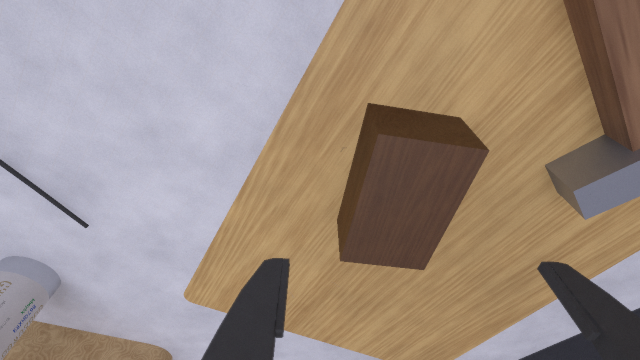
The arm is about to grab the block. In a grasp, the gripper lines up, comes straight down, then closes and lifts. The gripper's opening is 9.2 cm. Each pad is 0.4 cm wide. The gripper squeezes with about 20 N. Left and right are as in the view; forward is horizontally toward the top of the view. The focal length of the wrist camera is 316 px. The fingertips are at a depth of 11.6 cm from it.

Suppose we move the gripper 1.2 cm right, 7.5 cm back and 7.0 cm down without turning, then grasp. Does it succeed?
No
